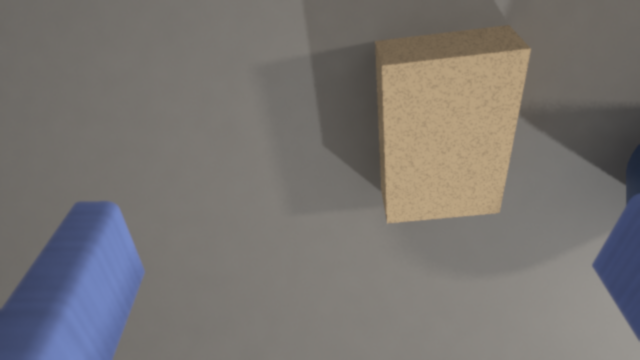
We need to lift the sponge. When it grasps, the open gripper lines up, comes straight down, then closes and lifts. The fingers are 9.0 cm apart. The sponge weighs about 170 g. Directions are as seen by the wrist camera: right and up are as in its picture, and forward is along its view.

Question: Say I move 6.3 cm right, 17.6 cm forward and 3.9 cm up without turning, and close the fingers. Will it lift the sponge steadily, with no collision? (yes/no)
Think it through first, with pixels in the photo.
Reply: Open fingertips: [367, 133] and [521, 131]
Their height above the table: 0.6 cm
Way in: clear.
The fingers overlap it by 2.4 cm from their tips.
Width at the pads: 6.9 cm
Once gripped, the pads press on it about 5° from head-on.
Weight: about 170 g
Center of mass: [442, 133], 0.5 cm horizontally from the middle of where it's gripped
The pads can hold that.
Answer: yes
